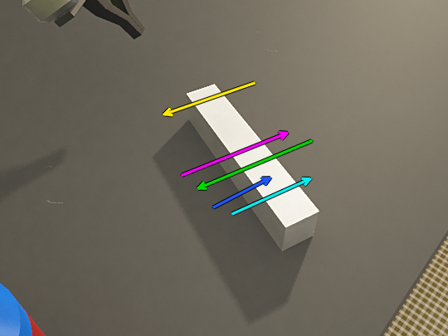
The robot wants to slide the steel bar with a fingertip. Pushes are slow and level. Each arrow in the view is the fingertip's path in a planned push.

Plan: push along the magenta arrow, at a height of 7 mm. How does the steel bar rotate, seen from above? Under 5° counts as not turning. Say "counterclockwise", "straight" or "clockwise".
clockwise
